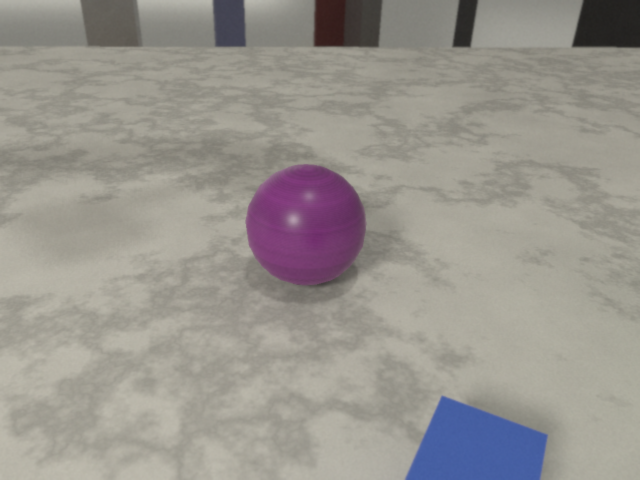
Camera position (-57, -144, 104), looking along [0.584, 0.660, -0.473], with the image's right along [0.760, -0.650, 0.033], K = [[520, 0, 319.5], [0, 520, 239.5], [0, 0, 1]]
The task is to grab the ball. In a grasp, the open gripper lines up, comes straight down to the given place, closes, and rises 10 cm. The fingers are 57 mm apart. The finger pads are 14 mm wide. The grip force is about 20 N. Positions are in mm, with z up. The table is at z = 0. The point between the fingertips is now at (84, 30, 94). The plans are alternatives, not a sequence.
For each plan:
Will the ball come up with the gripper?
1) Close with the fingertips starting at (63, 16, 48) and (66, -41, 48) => No.
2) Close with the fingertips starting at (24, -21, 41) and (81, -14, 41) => No.
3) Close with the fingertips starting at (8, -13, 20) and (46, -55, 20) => No.
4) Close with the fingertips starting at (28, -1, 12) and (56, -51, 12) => Yes.
